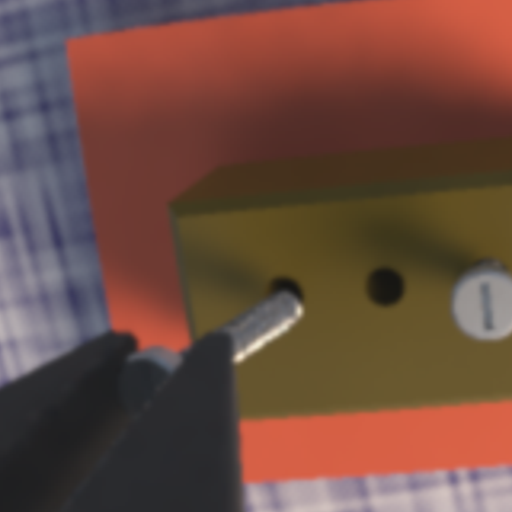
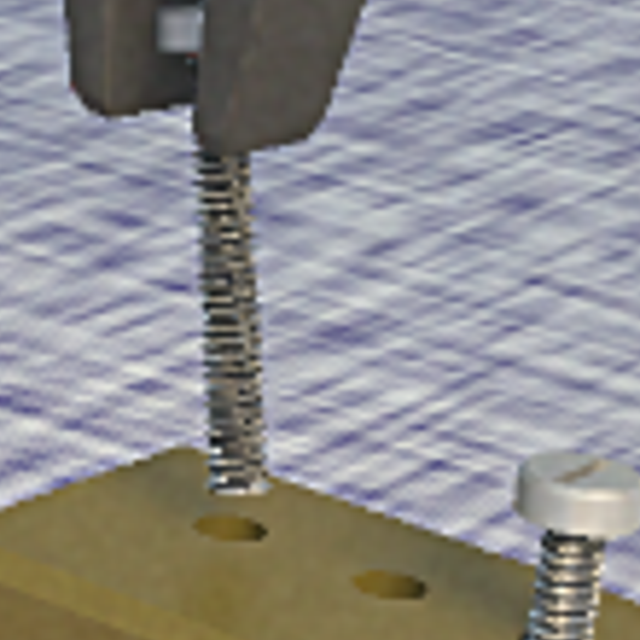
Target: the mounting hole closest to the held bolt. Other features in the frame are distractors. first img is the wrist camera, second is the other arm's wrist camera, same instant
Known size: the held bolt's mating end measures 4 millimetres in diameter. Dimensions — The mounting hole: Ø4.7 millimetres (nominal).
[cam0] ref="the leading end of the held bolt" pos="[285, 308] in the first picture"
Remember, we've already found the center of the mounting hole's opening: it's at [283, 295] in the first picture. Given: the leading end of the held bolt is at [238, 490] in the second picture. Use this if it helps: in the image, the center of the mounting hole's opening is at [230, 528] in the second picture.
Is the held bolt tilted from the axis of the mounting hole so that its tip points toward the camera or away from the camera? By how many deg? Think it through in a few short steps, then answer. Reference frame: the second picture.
If it were straight, the held bolt would be seen about 70° from end-on
It's seen about 80° from end-on
Its rear end leans 80 - 70 = 10° away from the camera, so its tip points toward the camera
Final answer: Toward, 10 degrees
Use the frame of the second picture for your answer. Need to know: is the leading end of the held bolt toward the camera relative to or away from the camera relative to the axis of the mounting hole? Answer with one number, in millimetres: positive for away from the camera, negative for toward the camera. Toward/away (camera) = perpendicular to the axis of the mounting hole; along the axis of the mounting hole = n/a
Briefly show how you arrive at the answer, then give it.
The second picture: tip at [238, 490], mounting hole at [230, 528]
The first picture: tip at [285, 308], mounting hole at [283, 295]
Let g be the gap along the axis, d the offset away from the second picture's camera, and s the offset to the right in the second picture
s ≈ 0.2 mm
In the second picture it looks 2.4 mm out along the axis: 0.94 g + 0.35 d = 2.4
In the first picture it looks 1.0 mm across the axis (right is positive): -0.96 d + 0.29 s = 1.0
Solving: g = 2.9 mm, d = -1.0 mm
Final answer: -1.0
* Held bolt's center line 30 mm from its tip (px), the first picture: [150, 393]
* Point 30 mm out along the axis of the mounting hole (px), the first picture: [221, 390]
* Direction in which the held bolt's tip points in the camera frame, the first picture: [0.23, -0.21, 0.95]
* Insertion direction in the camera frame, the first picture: [0.00, -0.25, 0.97]
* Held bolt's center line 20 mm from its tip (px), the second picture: [223, 169]
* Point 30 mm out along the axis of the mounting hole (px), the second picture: [286, 64]
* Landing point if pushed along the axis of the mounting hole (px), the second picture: [233, 534]
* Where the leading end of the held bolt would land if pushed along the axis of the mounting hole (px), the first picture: [290, 300]
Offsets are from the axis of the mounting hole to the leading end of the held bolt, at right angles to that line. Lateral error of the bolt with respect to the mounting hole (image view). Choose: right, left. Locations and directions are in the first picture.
Right
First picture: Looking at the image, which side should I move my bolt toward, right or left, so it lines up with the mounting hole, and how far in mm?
Left, 0.8 mm
